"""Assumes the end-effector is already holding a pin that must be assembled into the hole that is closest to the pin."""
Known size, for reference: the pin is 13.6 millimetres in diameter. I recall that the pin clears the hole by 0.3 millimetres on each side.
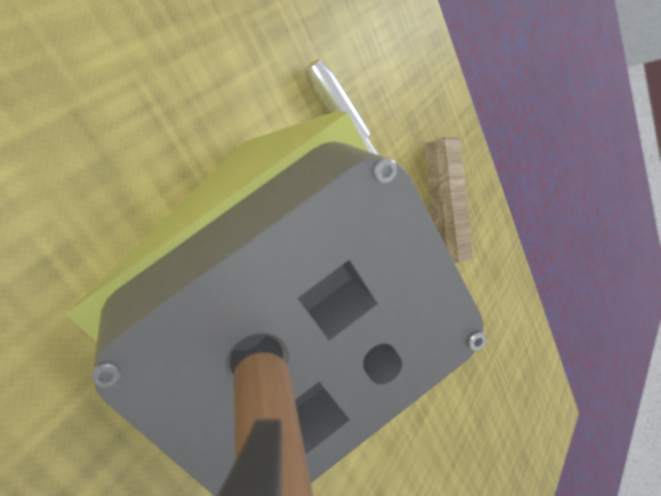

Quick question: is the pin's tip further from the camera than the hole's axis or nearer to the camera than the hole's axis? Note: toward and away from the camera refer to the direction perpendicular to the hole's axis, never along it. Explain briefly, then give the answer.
Tip at (261, 376), hole at (257, 362)
Gap along the axis ≈ 7.7 mm
Pushed straight in, it lands at (254, 360)
Its miss has a component of 3.0 px nearer to the camera
Scale that way ≈ 3.24 px/mm
Offset = 3.0 / 3.24 = 0.9 mm
Answer: nearer
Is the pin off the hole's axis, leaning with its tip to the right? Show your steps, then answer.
Tip at (261, 376)
10 mm back along its center line: (264, 402)
If it were straight, that would be at (271, 401)
The difference has a component of 7.5 px to the left
At about 4.53 px/mm, that's 7.5 / 4.53 = 1.7 mm
Its tail end leans asin(1.7 / 10) = 10° that way, so its tip points to the right
Answer: yes
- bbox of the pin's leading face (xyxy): [233, 352, 289, 399]
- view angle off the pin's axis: 35 deg
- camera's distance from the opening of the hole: 13.3 cm
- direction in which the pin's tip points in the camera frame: [-0.17, -0.35, 0.92]
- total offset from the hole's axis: 1.1 mm
